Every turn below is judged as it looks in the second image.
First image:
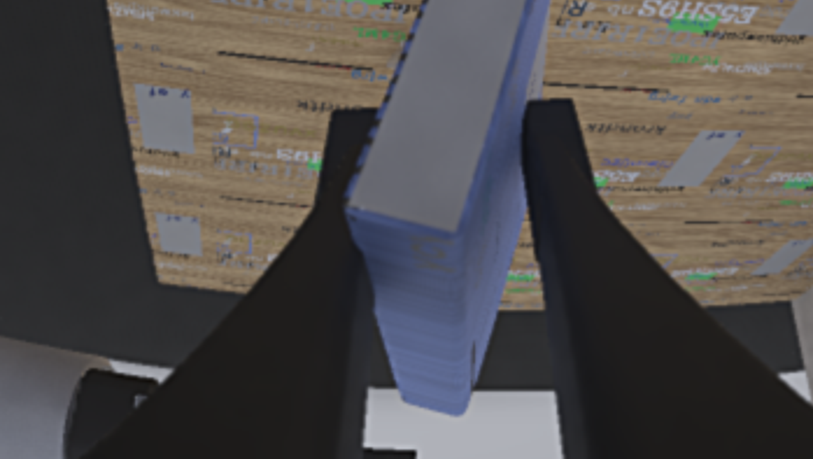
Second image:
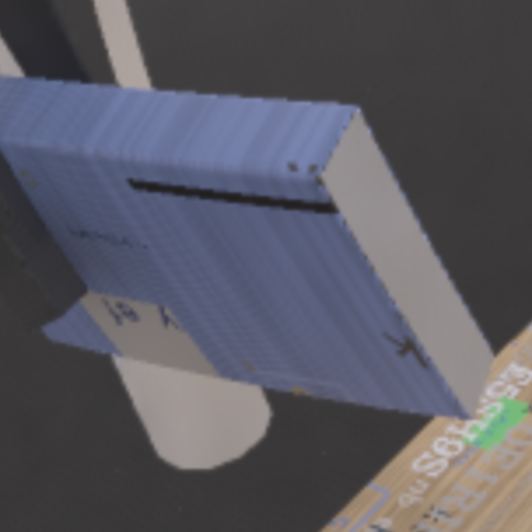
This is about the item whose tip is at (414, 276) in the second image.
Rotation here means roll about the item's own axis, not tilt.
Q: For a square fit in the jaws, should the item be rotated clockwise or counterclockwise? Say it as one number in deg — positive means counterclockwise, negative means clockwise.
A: -18
